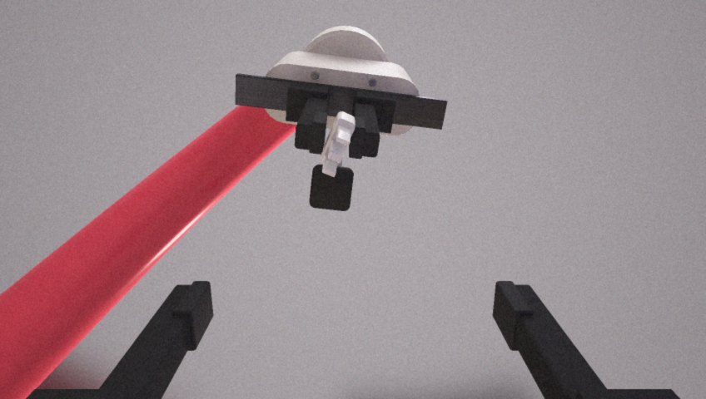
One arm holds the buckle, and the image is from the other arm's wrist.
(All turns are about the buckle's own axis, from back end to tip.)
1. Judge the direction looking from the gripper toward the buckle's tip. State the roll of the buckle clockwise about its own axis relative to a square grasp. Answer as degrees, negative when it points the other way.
-17

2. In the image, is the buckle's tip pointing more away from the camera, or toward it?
toward
